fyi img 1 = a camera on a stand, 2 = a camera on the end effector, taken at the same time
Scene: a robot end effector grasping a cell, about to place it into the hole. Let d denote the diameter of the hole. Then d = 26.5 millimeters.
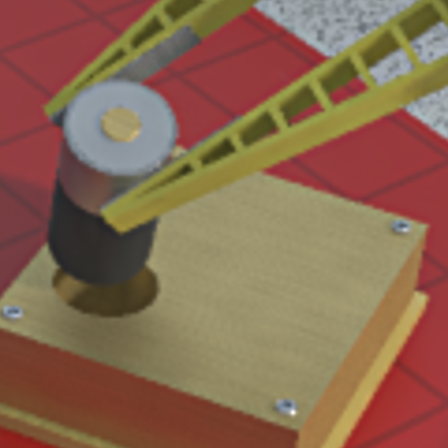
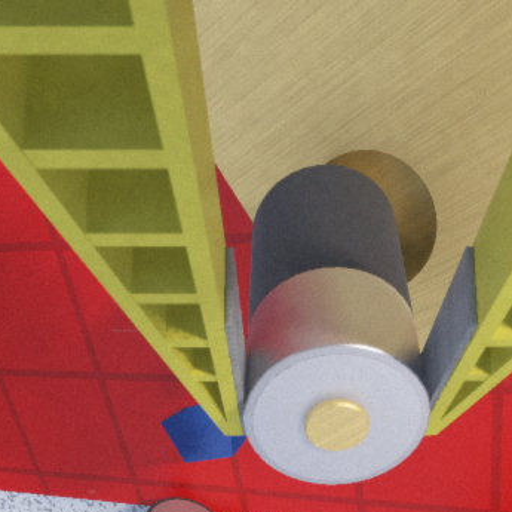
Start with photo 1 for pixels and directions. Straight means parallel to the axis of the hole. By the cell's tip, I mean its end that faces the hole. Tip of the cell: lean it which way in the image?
Right
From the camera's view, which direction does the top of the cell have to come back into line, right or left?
Left
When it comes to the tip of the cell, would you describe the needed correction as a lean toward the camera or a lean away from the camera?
Toward
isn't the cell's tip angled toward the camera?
no
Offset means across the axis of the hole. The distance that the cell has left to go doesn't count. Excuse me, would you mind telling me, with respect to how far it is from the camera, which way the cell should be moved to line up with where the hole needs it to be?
Nearer the camera
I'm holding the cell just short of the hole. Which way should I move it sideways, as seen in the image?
Right.
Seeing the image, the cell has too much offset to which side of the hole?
The left
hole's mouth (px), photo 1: (105, 283)
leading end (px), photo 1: (99, 240)
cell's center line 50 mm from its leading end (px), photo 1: (120, 126)
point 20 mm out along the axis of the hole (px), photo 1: (112, 217)
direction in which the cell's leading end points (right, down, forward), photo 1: [-0.06, 0.45, 0.89]
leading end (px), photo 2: (323, 235)
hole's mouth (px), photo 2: (366, 226)
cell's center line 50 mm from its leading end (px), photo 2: (336, 422)
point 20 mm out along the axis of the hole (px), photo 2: (335, 265)
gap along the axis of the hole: 9.1 mm
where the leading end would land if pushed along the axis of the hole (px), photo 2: (338, 219)
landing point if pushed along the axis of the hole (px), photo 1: (96, 270)
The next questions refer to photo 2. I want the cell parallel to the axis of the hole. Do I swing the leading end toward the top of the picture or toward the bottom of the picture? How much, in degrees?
down, 9°
